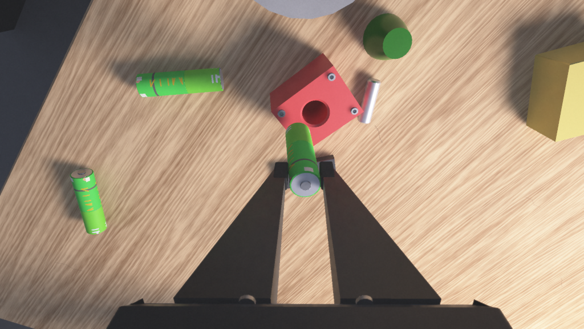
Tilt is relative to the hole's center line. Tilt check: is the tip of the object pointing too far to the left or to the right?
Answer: right
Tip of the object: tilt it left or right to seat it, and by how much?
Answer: Left by 2°
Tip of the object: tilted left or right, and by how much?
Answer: Right by 2°
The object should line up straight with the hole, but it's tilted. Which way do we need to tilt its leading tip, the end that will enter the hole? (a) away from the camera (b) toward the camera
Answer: a
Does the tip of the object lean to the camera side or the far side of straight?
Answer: It leans to the camera side, by 2°.
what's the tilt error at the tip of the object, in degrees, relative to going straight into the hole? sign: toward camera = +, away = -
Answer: +2°
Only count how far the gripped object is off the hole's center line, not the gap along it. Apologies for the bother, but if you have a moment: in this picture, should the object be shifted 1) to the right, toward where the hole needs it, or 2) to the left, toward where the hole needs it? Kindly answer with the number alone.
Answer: 1
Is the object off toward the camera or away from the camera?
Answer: away from the camera
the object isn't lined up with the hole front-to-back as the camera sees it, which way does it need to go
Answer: forward, toward the camera
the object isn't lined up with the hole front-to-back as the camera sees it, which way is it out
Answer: back, away from the camera
